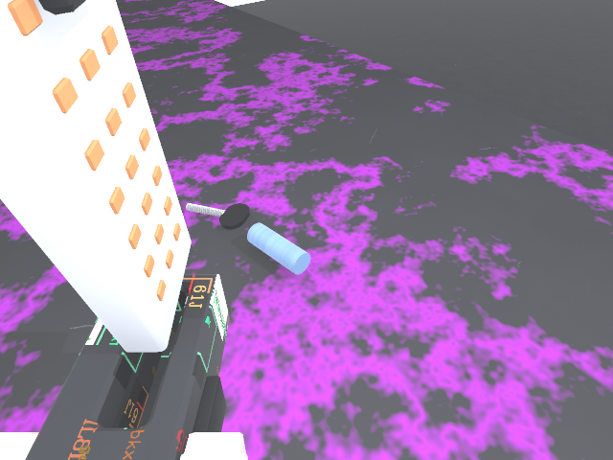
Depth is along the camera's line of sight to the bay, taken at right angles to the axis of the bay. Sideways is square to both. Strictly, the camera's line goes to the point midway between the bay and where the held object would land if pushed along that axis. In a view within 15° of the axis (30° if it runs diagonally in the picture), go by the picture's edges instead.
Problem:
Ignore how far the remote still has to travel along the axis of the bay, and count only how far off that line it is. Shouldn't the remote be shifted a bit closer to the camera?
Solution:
Yes
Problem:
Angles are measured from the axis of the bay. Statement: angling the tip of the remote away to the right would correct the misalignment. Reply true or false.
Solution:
false
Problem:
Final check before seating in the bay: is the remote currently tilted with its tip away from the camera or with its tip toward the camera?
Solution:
It is tilted with its tip 7° away from the camera.
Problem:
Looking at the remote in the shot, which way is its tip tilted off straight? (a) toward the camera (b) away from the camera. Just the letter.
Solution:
b
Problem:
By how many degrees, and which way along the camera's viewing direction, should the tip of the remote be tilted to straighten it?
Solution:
7° toward the camera
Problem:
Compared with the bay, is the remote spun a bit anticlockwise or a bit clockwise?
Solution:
anticlockwise
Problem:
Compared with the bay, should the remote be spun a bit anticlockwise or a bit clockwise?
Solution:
clockwise
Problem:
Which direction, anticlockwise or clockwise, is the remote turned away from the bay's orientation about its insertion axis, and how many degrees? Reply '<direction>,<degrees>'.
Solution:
anticlockwise,2
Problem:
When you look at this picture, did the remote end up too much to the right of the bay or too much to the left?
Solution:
right
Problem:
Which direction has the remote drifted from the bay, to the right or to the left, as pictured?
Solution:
It has drifted to the right.
